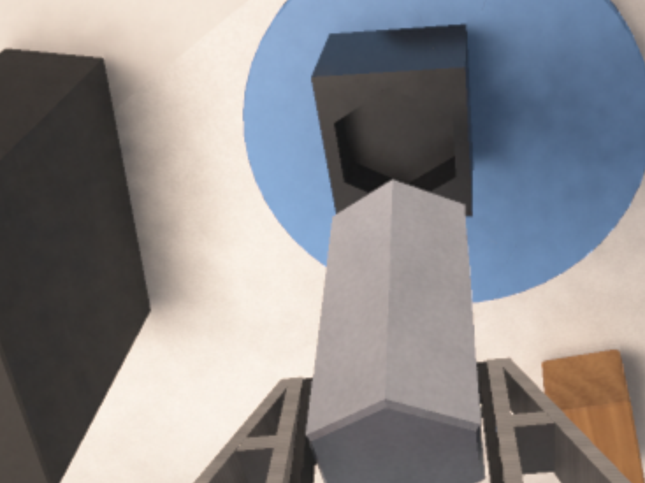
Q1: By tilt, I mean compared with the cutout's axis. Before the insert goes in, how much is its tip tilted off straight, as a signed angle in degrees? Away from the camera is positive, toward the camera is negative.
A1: -5.5°
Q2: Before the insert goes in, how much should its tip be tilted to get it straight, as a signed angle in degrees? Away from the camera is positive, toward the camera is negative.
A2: +5.5°
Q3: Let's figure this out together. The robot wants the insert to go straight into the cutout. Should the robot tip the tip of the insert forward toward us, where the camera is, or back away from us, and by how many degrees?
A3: Back away from us, 5.5 degrees.
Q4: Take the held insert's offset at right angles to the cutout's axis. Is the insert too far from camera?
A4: No
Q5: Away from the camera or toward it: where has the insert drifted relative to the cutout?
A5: Toward it
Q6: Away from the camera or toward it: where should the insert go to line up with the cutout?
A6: Away from it
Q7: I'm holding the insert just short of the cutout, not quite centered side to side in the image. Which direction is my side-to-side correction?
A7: Leftward.
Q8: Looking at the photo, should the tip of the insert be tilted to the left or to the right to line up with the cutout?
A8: To the right.
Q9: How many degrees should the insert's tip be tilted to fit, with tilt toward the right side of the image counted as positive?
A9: 4.7°
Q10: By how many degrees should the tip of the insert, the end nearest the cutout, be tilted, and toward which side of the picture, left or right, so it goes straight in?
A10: 4.7° to the right
